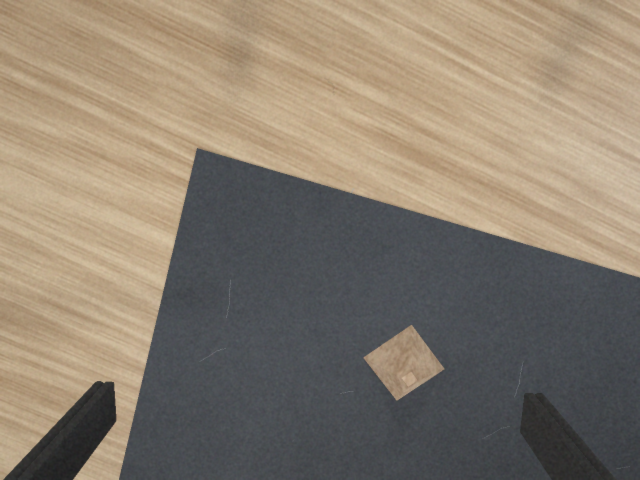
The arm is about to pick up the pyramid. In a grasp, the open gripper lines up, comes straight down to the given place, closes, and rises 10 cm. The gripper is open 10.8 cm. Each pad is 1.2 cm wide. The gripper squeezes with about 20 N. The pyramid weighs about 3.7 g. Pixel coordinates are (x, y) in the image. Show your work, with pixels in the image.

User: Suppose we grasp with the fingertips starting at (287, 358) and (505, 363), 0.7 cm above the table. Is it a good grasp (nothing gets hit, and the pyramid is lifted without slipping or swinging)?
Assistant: Way in: clear.
The fingers overlap it by 1.0 cm from their tips.
They meet a corner or a slope.
That's too steep for friction to hold.
Answer: No.
